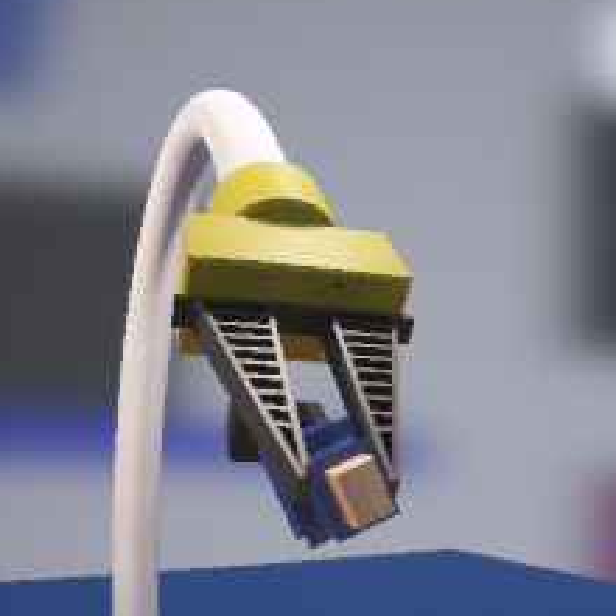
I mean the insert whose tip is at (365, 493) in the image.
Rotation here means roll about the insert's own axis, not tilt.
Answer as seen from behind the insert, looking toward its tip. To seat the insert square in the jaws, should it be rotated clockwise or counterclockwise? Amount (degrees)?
Counterclockwise, 27 degrees

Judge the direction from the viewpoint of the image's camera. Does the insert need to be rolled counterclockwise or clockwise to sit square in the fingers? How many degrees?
Clockwise, 27 degrees

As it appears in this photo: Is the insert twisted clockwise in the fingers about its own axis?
No

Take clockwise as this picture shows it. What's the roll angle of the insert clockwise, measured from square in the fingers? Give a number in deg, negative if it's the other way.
-27
